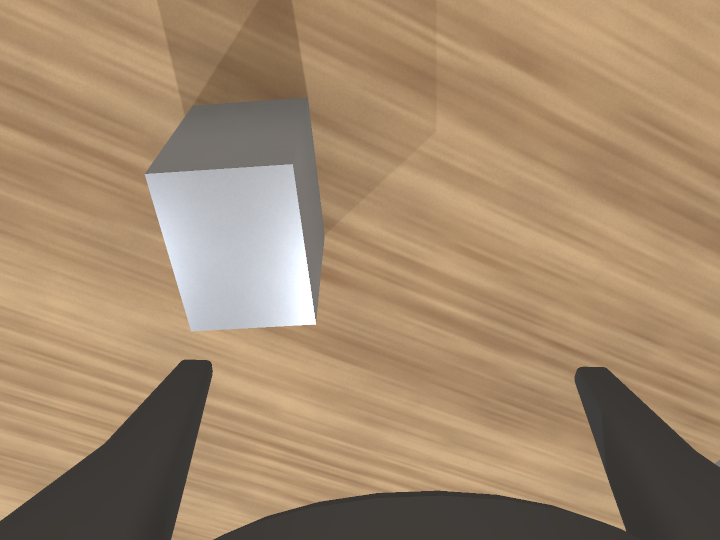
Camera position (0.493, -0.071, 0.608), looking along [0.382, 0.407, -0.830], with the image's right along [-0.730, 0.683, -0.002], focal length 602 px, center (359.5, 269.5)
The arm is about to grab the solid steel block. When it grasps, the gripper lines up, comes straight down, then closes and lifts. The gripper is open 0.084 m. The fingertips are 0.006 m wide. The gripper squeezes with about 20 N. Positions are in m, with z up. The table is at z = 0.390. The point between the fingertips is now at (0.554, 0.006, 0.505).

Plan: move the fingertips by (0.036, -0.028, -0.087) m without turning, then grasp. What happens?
It's held firmly, and lifts cleanly.

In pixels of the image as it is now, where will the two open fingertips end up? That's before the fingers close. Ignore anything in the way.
(135, 204) and (373, 209)

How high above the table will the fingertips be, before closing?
0.029 m
